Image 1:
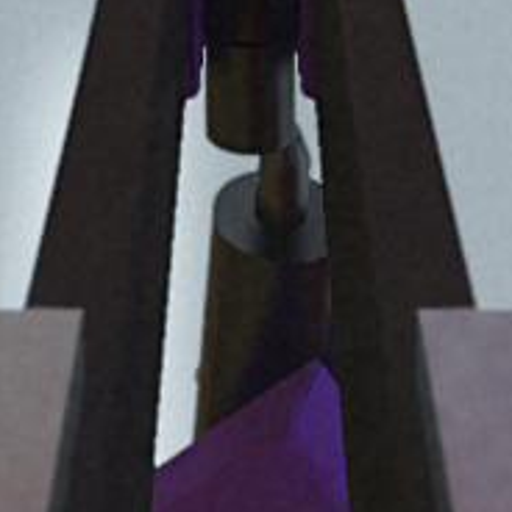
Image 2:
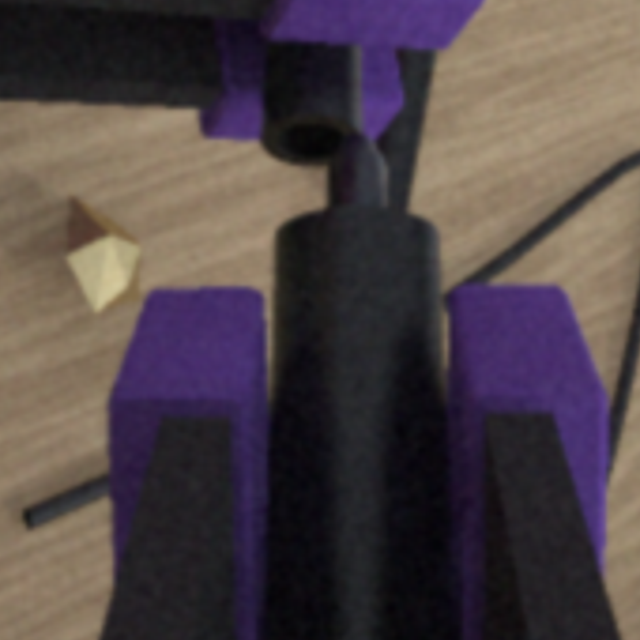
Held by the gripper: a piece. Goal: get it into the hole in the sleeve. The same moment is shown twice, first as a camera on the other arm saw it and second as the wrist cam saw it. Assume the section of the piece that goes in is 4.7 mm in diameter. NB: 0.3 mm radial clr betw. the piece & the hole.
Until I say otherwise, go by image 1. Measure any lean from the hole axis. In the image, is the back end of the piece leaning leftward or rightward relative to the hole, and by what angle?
Leftward, 5°
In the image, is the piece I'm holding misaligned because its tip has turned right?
Yes
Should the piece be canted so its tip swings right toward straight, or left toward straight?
Left
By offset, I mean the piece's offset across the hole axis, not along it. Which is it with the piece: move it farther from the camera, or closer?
Move it closer to the camera, 2.5 mm.
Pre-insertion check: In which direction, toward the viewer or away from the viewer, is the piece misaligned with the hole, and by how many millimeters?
Away from the viewer, 2.5 mm
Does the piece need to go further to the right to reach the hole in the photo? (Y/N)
N
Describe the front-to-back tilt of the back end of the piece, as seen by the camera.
Leaning away from the camera
